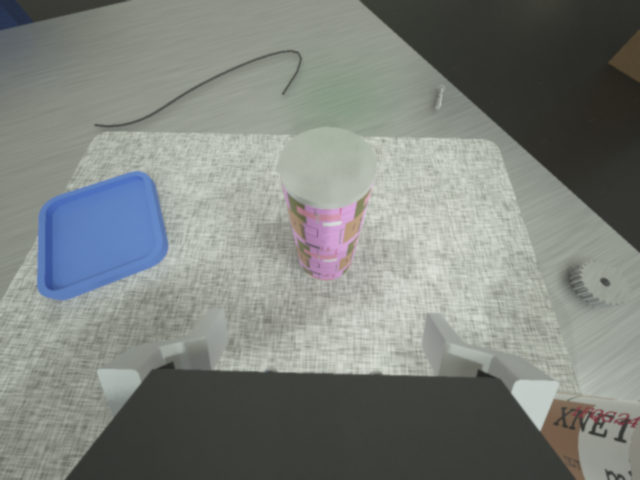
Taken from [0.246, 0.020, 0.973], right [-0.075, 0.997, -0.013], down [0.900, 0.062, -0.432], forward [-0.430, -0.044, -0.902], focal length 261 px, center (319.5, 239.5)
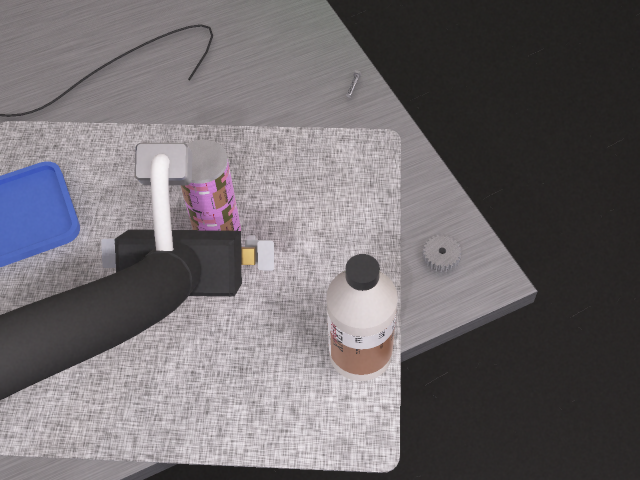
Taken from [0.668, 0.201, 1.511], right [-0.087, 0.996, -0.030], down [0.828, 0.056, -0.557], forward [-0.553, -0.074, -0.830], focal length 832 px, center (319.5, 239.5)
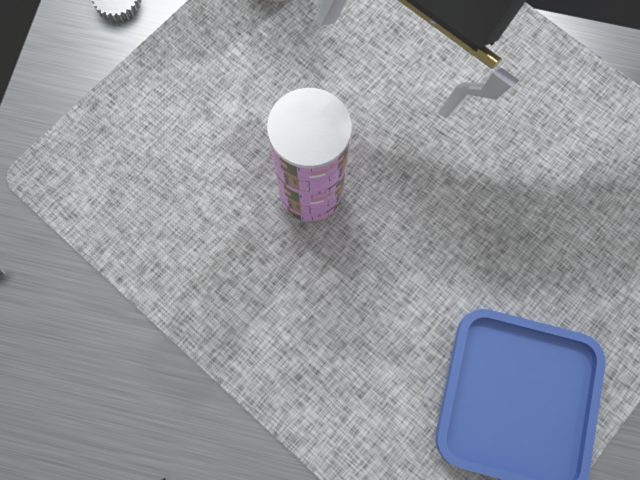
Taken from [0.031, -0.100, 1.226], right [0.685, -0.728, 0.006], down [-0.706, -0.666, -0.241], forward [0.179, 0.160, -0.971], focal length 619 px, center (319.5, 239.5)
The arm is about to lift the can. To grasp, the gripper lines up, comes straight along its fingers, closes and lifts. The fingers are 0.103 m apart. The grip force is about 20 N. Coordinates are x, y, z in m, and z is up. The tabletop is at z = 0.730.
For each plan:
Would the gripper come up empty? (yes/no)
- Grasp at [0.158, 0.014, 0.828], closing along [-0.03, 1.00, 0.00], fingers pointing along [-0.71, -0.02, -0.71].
no
